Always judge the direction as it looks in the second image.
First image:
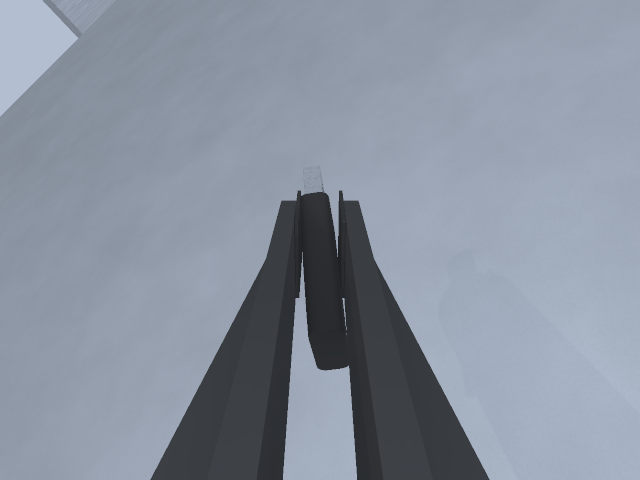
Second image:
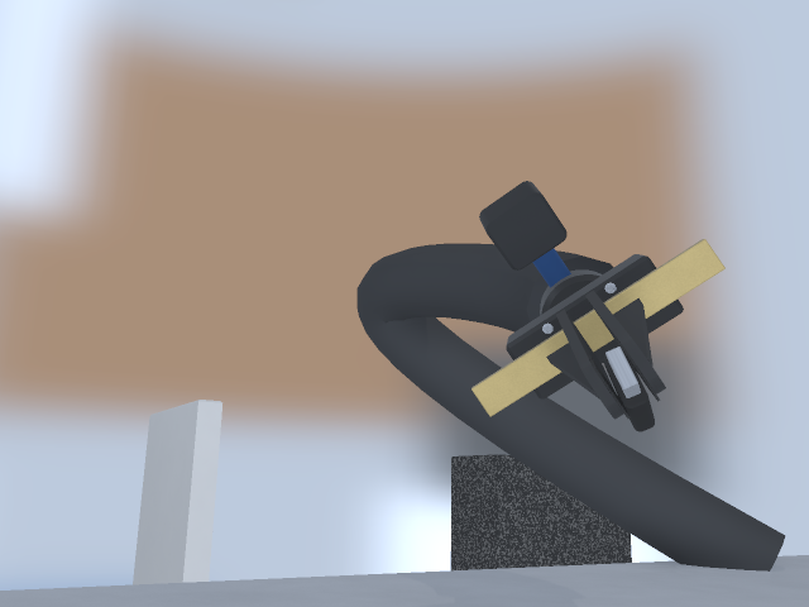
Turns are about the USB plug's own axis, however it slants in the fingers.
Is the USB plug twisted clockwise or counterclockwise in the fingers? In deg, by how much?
Clockwise, 7°
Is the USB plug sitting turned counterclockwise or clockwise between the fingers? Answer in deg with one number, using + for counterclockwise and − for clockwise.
-7
